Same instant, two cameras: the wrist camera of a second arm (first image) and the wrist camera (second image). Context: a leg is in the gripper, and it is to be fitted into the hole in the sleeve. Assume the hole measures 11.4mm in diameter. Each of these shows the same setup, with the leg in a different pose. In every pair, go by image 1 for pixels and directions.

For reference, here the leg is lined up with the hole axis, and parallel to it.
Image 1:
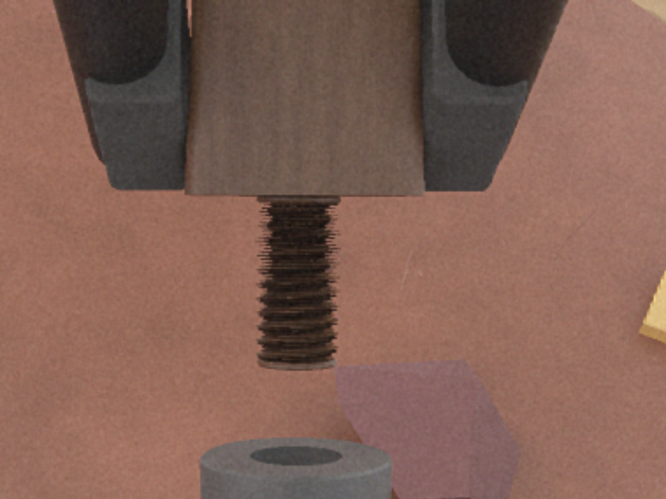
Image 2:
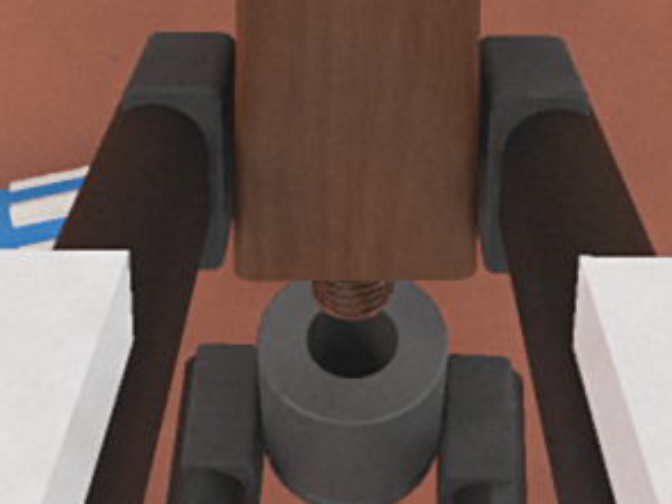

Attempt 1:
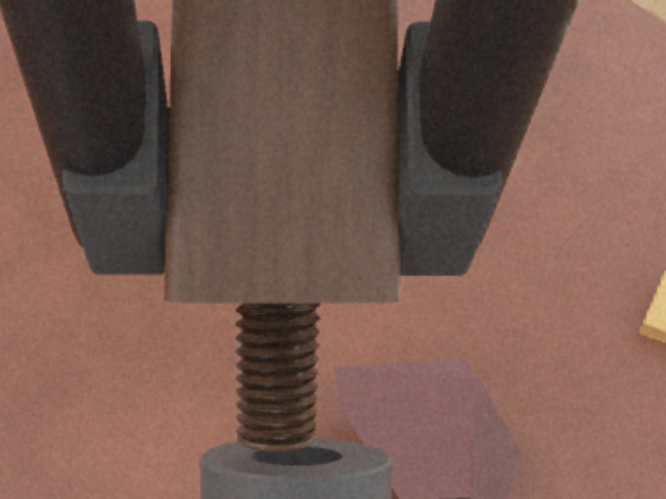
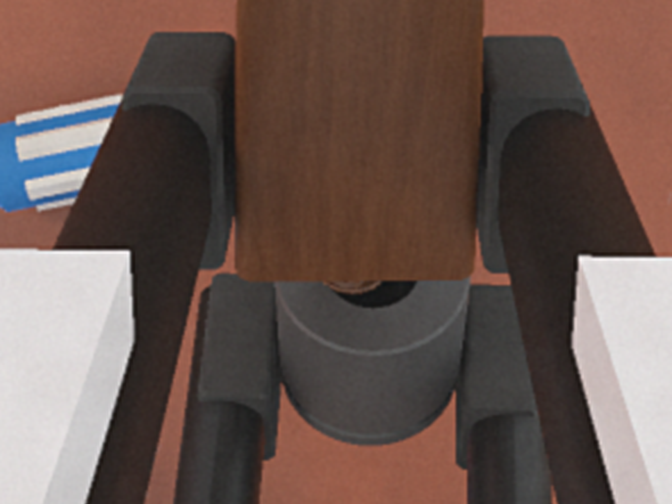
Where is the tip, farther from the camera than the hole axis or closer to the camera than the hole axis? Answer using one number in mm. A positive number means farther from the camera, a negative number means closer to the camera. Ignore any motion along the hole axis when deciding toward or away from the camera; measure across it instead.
0.0
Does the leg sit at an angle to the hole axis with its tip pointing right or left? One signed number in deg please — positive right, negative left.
0
